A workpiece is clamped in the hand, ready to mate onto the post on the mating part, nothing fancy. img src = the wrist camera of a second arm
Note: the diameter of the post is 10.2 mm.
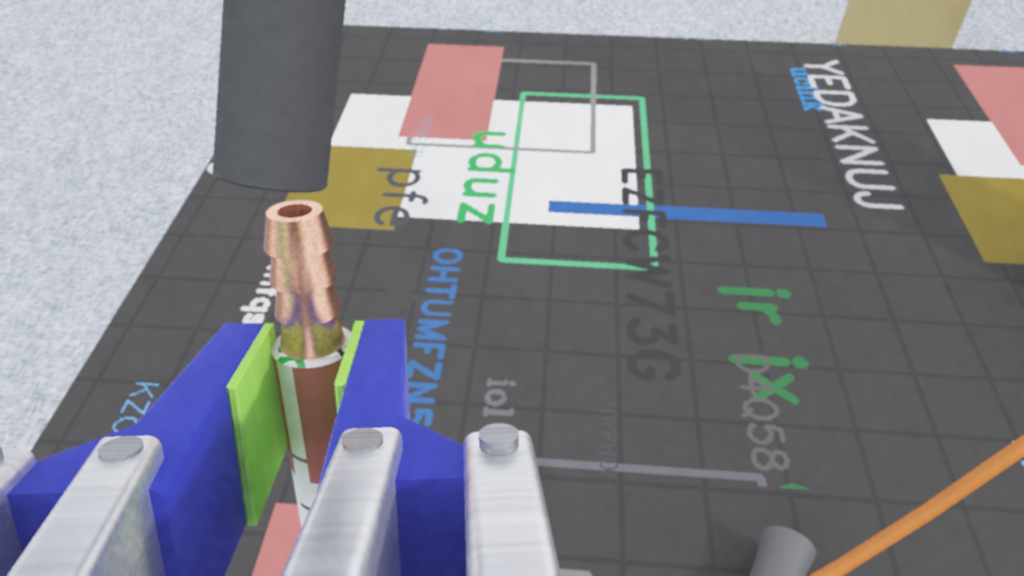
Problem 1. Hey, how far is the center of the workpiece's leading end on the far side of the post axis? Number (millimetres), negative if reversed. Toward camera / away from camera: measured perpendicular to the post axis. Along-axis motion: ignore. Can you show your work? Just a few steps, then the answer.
Leading end at [271, 181], post at [294, 210]
Gap along the axis ≈ 7.0 mm
Pushed straight on, it lands at [278, 228]
Its miss has a component of 16.2 px to the near side
Scale that way ≈ 2.77 px/mm
Offset = 16.2 / 2.77 = 5.8 mm
=> -5.8
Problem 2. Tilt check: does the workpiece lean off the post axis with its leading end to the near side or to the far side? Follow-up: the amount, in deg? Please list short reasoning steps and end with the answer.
If it were straight, the workpiece would be seen about 70° from end-on
It's seen about 80° from end-on
Its tail end leans 80 - 70 = 10° to the far side, so its leading end points to the near side
=> 10° to the near side
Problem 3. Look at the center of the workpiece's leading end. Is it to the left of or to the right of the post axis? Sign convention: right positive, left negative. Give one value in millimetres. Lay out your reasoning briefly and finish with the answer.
Leading end at [271, 181], post at [294, 210]
Gap along the axis ≈ 7.0 mm
Pushed straight on, it lands at [278, 228]
Its miss has a component of 18.7 px left
Scale that way ≈ 7.31 px/mm
Offset = 18.7 / 7.31 = 2.6 mm
=> -2.6
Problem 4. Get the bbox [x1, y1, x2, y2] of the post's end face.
[266, 200, 322, 221]
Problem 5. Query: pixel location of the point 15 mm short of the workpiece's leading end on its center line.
[280, 66]
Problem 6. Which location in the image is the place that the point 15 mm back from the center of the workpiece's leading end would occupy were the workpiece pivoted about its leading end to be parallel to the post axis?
[253, 67]
